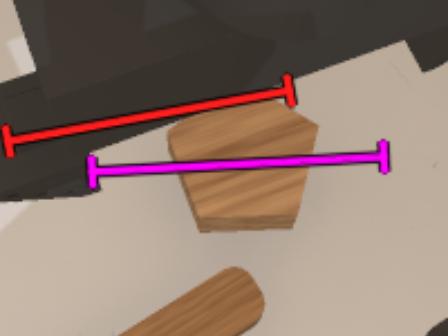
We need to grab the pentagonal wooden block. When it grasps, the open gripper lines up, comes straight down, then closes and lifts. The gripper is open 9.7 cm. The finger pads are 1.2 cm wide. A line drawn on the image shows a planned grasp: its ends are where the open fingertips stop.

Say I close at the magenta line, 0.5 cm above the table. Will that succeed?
Yes.
